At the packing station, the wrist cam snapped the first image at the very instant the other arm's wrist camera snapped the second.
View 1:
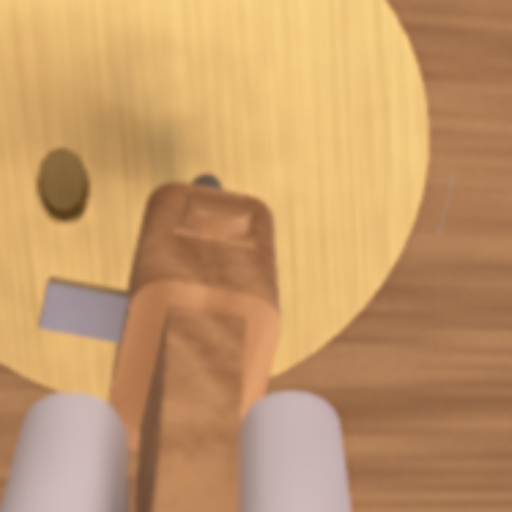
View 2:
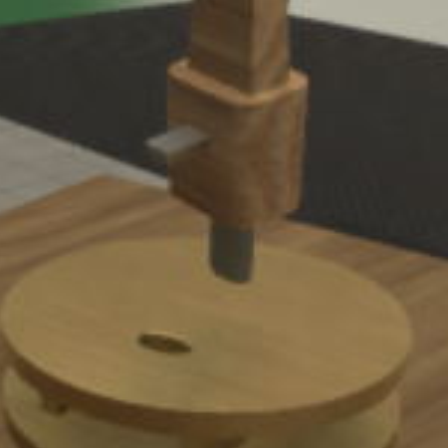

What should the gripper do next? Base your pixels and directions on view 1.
Swing the gripped fitting's rear end 10.3° to the right and 2.7° toward the viewer, pivoting on its tip. Turn it 15.7° anticlockwise, as seen from its rear end. Shift the gripped fitting 12.3 mm to the left and 2.8 mm toward the viewer. Then guide it straight in.

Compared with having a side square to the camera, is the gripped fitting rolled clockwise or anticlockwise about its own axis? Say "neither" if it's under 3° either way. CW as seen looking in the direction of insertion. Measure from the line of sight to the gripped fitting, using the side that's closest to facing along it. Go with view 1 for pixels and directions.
clockwise
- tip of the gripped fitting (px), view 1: [201, 204]
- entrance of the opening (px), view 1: [62, 187]
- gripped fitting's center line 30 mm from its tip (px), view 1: [190, 407]
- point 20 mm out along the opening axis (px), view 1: [70, 281]
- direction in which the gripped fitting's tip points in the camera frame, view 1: [-0.02, -0.28, 0.96]
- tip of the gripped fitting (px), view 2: [230, 271]
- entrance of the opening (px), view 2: [163, 342]
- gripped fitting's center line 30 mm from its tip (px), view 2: [238, 41]
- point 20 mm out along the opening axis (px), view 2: [170, 182]
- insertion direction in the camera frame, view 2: [-0.02, 0.90, 0.44]
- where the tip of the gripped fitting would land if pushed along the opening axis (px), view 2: [227, 310]
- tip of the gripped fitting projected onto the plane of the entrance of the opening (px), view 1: [193, 182]
